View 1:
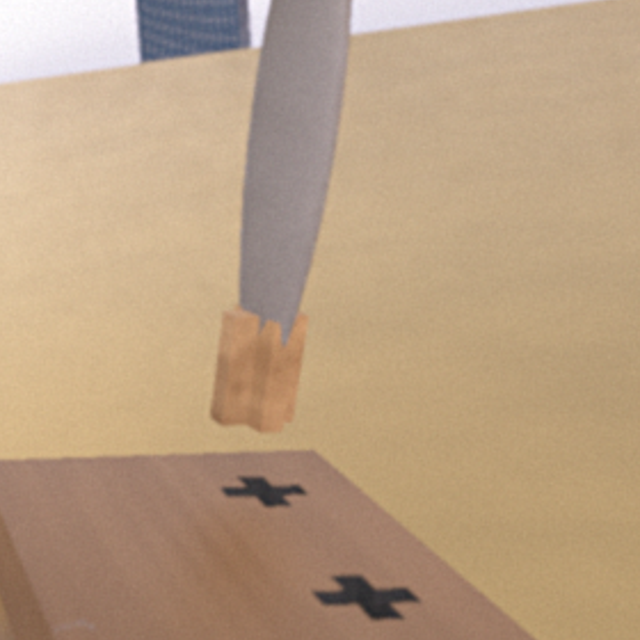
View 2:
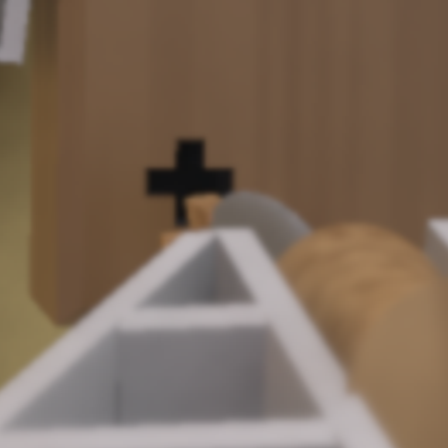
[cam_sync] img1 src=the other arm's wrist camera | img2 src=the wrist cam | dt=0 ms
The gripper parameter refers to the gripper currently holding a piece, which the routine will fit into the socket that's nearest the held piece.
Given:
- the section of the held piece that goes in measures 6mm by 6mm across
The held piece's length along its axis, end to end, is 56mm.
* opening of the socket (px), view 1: [263, 491]
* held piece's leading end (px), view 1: [251, 421]
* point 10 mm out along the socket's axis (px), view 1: [277, 361]
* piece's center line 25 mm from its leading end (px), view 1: [299, 76]
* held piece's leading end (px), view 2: [205, 240]
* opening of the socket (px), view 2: [189, 182]
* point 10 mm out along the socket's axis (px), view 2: [222, 197]
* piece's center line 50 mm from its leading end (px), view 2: [429, 392]
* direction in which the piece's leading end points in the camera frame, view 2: [-0.01, -0.02, 1.00]
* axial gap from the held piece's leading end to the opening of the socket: 4.4 mm
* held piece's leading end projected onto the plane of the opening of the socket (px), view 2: [191, 232]
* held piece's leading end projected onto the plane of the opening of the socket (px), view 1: [245, 474]
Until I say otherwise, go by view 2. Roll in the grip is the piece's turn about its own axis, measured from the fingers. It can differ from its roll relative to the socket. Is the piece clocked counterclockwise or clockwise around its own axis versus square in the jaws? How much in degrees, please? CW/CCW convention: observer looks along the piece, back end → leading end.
counterclockwise, 7°
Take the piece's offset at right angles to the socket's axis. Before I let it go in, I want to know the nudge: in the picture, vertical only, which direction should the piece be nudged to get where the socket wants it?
Up
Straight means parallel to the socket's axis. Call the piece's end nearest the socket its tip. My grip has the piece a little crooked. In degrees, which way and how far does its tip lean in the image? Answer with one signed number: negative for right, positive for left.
-2°
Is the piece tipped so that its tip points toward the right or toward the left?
Its tip points toward the right.
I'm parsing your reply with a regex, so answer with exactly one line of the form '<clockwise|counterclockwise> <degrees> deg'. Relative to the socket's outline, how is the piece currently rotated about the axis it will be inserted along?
counterclockwise 9 deg
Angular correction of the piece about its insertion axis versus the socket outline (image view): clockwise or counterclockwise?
clockwise
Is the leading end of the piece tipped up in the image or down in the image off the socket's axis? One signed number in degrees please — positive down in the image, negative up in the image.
0
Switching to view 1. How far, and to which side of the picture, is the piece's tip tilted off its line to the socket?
2° to the left
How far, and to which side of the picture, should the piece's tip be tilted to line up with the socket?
2° to the right
